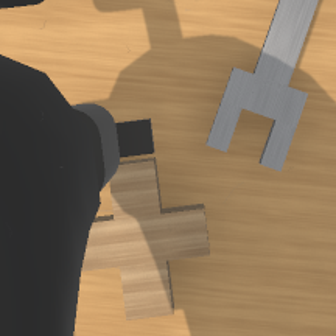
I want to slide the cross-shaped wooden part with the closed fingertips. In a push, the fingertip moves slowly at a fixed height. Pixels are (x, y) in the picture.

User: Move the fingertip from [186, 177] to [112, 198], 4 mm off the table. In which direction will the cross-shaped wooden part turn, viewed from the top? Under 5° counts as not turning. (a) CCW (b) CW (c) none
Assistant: a
